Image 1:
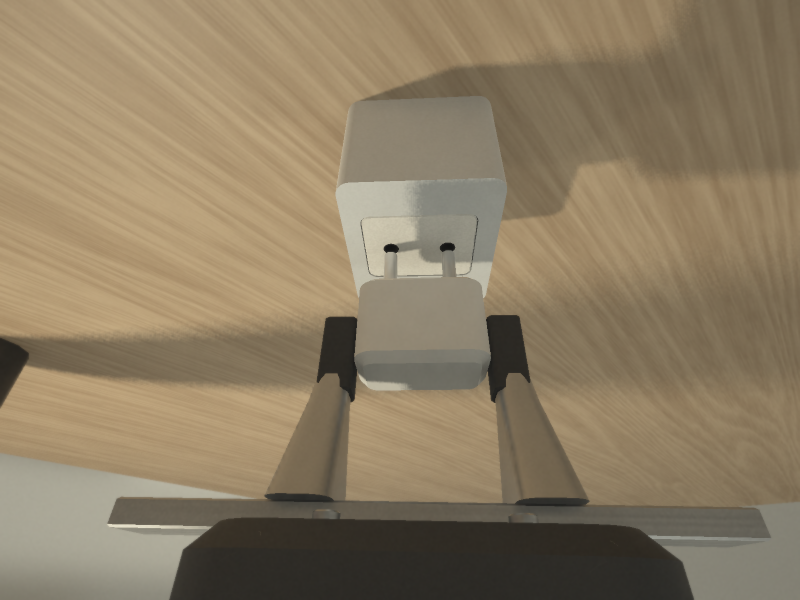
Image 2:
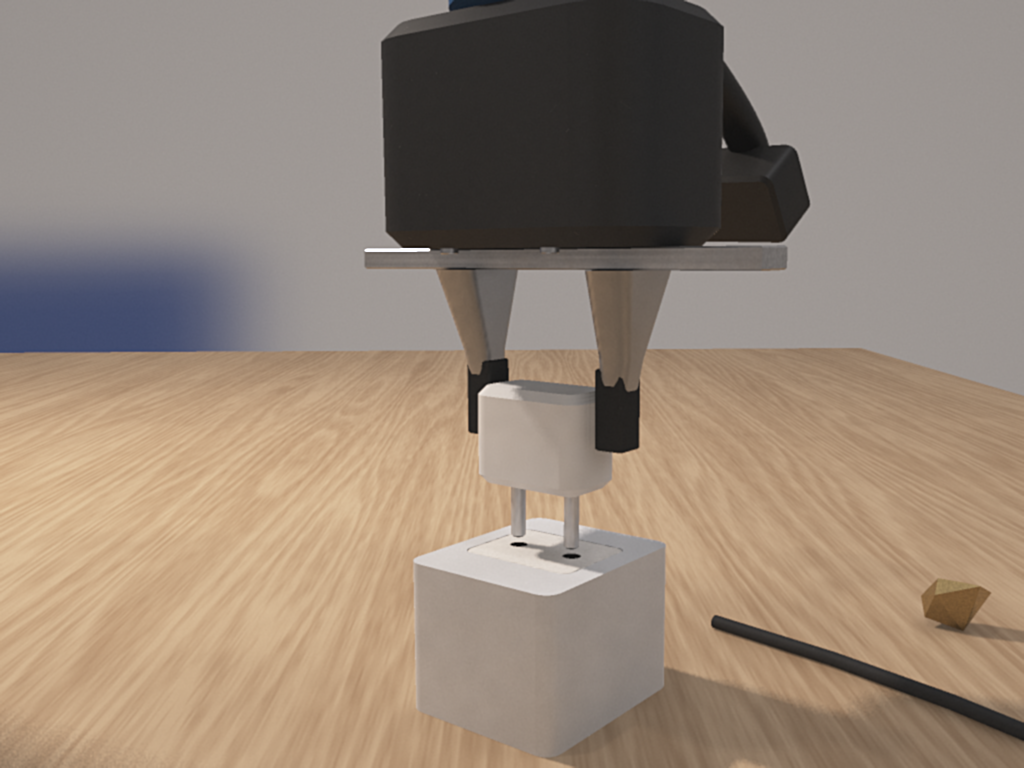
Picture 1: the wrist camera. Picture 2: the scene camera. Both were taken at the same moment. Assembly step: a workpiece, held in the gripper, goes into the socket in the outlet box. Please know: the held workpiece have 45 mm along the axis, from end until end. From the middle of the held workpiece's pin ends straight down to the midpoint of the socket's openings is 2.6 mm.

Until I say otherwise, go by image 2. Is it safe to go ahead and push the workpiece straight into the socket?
Yes. It's lined up and straight, so push it straight in.
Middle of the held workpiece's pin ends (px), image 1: (419, 254)
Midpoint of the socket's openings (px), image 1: (419, 248)
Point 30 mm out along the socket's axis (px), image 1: (420, 323)
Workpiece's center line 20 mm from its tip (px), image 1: (420, 303)
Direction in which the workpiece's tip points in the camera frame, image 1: [0.01, -0.82, 0.57]
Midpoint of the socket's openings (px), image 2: (544, 550)
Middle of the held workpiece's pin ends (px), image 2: (544, 541)
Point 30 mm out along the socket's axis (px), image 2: (544, 447)
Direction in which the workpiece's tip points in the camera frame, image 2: [0.00, 0.99, 0.14]
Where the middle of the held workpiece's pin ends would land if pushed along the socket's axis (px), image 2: (544, 550)
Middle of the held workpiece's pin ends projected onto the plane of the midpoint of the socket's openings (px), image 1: (419, 248)
